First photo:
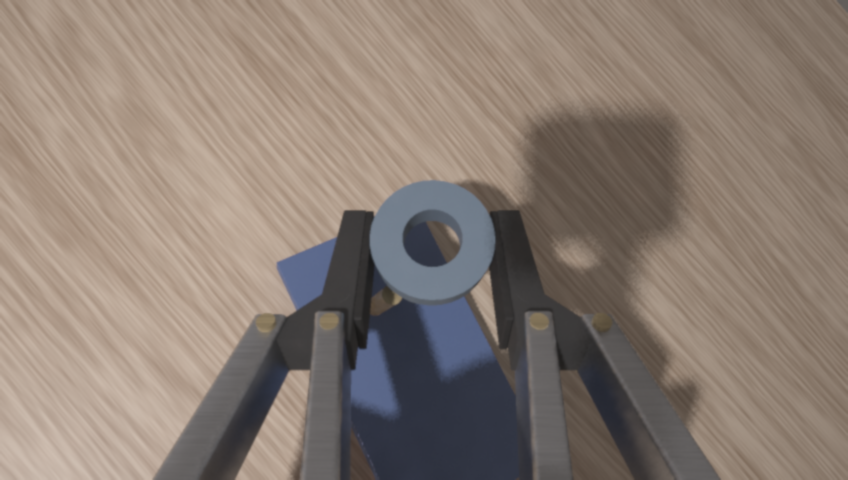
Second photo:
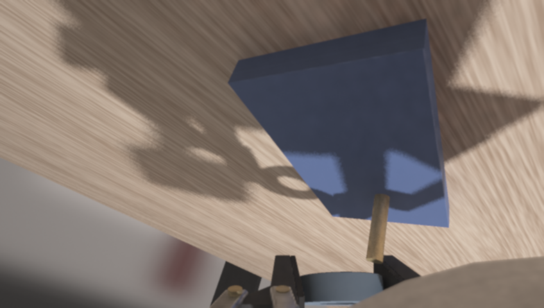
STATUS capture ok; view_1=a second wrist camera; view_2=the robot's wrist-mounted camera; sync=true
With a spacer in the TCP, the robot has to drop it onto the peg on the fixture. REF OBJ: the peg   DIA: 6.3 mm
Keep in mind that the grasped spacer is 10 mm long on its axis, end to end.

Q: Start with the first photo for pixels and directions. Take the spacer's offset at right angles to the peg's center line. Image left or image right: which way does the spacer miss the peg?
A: Image right
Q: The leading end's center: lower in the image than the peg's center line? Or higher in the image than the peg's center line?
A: Higher
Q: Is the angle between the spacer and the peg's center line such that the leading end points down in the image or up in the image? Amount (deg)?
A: Down, 1 degree
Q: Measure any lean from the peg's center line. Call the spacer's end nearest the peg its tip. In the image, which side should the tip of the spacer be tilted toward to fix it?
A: Left
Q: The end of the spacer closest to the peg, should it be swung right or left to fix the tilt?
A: It should be swung left.
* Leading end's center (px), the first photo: (431, 247)
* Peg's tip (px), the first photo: (392, 294)
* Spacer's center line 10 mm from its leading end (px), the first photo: (432, 237)
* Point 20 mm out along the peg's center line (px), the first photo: (408, 282)
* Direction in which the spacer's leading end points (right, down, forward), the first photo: [0.00, 0.28, 0.96]
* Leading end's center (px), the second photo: (338, 277)
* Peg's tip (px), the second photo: (374, 260)
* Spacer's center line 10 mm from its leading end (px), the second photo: (340, 303)
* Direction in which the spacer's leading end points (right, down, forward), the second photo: [0.00, -0.88, 0.48]
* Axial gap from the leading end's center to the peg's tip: 0.75 cm
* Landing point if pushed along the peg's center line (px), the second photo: (341, 259)
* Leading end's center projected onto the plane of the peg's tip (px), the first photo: (424, 253)
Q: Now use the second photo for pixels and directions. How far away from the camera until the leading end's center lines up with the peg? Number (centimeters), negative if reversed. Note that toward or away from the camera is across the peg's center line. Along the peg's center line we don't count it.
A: -1.13
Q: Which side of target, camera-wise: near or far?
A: Far.
